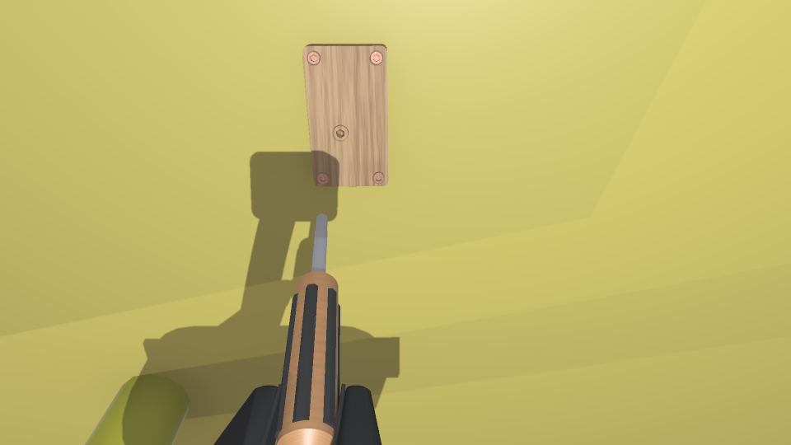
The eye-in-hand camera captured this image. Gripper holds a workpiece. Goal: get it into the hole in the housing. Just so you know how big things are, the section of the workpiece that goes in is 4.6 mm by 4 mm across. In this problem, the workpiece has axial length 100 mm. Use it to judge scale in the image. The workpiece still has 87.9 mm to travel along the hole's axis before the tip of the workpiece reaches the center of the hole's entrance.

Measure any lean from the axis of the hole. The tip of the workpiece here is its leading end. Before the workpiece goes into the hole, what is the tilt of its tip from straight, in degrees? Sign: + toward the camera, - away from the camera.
+3°
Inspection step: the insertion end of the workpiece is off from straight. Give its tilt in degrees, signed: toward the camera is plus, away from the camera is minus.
3°
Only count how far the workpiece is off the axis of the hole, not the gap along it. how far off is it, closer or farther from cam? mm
farther, 7 mm
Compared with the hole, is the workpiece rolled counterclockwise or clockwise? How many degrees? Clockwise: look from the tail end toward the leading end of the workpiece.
Can't tell exactly from this view: probably between 23° clockwise and 6° counterclockwise. A closer look or another angle would help.
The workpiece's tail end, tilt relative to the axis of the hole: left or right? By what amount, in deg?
right, 5°
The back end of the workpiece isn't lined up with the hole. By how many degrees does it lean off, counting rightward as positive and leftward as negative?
+5°
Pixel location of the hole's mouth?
x=340, y=133
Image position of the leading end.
x=322, y=217
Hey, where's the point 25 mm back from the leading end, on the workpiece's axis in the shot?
x=319, y=255
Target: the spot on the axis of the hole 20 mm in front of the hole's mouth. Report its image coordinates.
x=337, y=145
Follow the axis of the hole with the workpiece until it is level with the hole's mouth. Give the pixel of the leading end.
x=340, y=146
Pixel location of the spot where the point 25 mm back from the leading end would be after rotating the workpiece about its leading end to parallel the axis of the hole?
x=313, y=250
